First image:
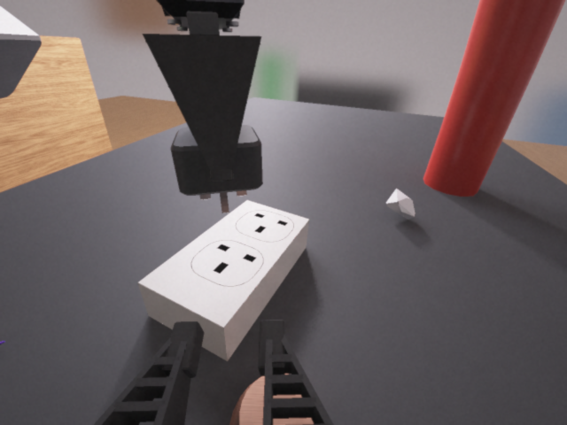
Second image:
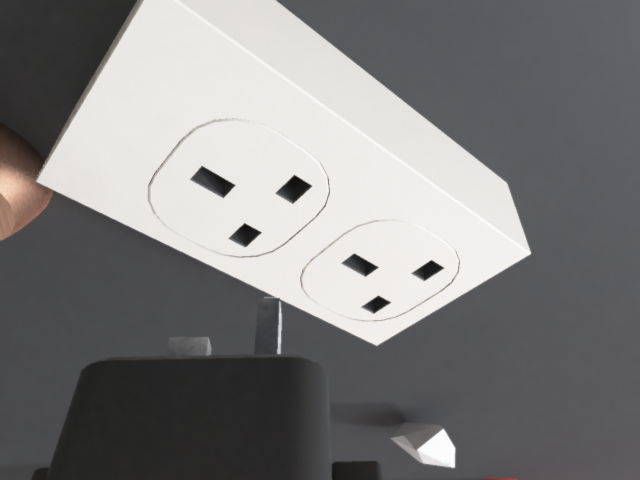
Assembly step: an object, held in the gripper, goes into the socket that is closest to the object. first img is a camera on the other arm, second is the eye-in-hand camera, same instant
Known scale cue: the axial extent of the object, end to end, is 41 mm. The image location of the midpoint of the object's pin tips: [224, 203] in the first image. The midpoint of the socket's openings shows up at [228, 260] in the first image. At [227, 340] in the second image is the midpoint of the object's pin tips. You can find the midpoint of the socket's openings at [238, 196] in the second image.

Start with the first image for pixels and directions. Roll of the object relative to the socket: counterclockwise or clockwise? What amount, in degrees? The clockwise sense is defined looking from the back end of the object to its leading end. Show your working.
Across its leading end, its midline runs from [200, 206] to [248, 201]
Matched to the socket, that would run from [206, 198] to [244, 209]
So it's rolled about 40° counterclockwise
Answer: Counterclockwise, 40°

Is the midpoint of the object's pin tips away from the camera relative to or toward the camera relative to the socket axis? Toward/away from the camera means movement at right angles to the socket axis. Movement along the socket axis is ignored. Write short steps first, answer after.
The first image: leading end at [224, 203], socket at [228, 260]
The second image: leading end at [227, 340], socket at [238, 196]
Let g be the gap along the axis, d the offset away from the first image's camera, and s the offset to the right in the first image
s ≈ 0.6 mm
In the first image it looks 33.5 mm out along the axis: 0.75 g + 0.67 d = 33.5
In the second image it looks 2.4 mm across the axis (right is positive): 0.98 d + 0.21 s = 2.4
Solving: g = 42.6 mm, d = 2.3 mm
Answer: Away

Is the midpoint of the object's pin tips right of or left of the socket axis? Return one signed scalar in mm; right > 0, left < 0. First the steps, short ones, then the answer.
Leading end at [224, 203], socket at [228, 260]
Gap along the axis ≈ 42.8 mm
Pushed straight in, it lands at [228, 258]
Its miss has a component of 0.9 px right
Scale that way ≈ 1.52 px/mm
Offset = 0.9 / 1.52 = 0.6 mm
Answer: +0.6

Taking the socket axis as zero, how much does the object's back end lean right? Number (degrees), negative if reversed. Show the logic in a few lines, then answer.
Leading end at [224, 203]
10 mm back along its center line: [222, 188]
If it were straight, that would be at [223, 188]
The difference has a component of 0.7 px left
At about 1.78 px/mm, that's 0.7 / 1.78 = 0.4 mm
Its back end leans asin(0.4 / 10) = 2° that way, so its leading end points right
Answer: -2
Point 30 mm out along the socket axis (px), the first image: [225, 223]
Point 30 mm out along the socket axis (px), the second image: [223, 289]
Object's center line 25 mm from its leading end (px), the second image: [213, 461]
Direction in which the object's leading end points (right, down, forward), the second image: [-0.02, -0.70, 0.71]
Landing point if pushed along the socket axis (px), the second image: [247, 198]

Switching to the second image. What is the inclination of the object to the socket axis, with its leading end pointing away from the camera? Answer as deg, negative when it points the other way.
+3
